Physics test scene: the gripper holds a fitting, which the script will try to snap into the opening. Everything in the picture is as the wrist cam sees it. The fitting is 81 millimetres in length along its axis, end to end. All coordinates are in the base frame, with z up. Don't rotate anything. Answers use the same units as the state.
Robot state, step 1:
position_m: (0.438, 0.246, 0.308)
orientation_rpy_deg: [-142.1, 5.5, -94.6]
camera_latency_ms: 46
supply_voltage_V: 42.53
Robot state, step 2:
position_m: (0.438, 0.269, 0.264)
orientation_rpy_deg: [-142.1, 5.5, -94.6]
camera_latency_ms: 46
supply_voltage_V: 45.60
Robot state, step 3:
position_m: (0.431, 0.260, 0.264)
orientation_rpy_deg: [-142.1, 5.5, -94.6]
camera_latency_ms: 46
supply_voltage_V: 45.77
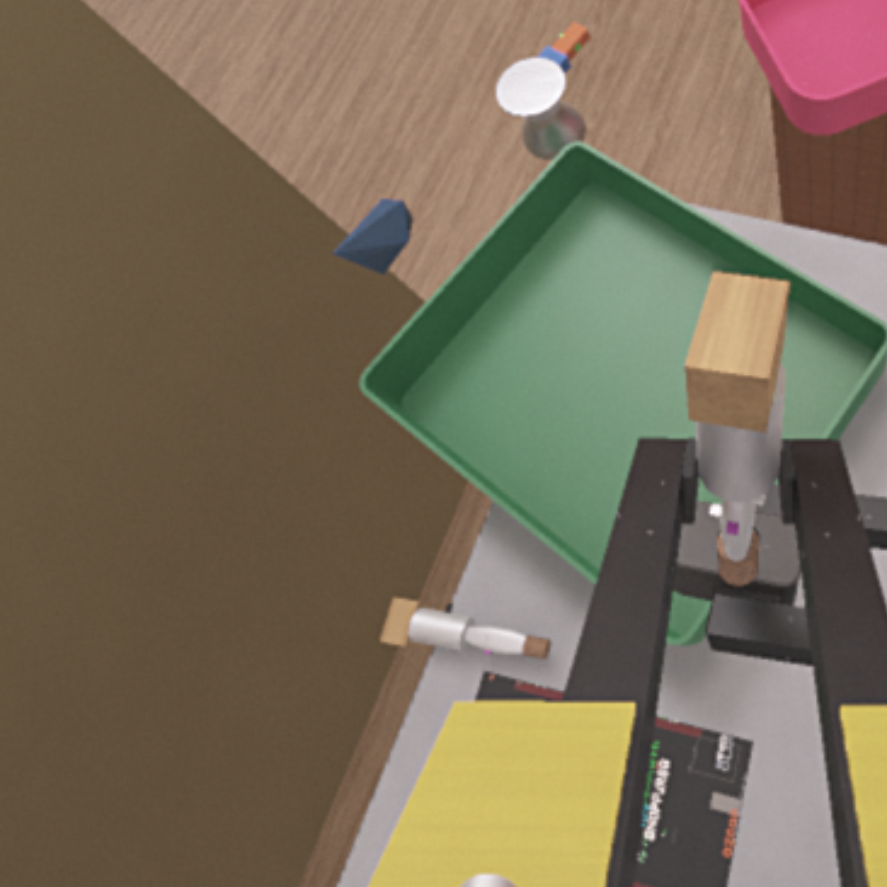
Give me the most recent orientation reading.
[-142.1, 5.5, -94.6]
